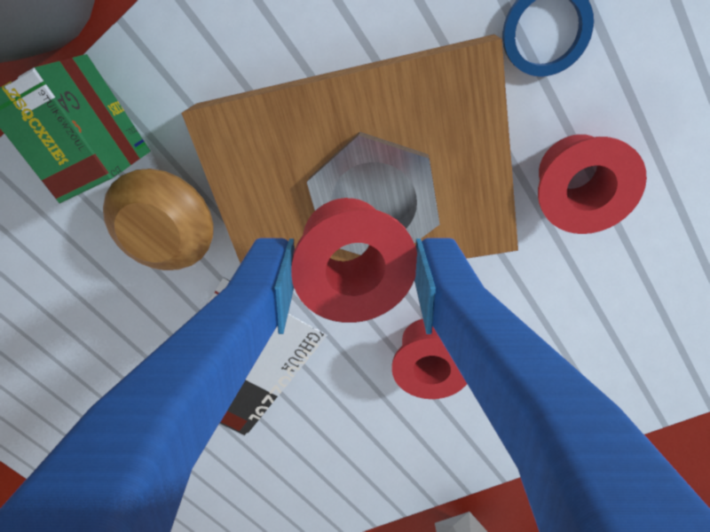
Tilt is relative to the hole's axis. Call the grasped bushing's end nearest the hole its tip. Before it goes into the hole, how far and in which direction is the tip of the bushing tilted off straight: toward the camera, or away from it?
3° away from the camera
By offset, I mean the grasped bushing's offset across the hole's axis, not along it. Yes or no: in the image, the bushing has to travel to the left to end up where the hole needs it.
No
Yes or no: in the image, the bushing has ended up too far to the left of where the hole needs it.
Yes
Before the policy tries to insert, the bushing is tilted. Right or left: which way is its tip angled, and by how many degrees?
Left, 14 degrees
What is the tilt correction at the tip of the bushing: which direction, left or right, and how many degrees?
Right, 14°
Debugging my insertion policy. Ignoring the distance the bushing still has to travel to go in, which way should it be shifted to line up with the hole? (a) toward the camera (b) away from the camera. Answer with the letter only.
b
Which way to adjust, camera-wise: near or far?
Far.
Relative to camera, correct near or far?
Far
